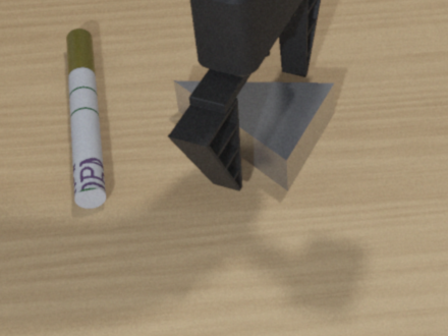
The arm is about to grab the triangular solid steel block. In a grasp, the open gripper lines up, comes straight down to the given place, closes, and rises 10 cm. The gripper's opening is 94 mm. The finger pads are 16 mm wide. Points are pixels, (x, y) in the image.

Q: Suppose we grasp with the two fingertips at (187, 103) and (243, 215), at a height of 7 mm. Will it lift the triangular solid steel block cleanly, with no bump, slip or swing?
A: No.
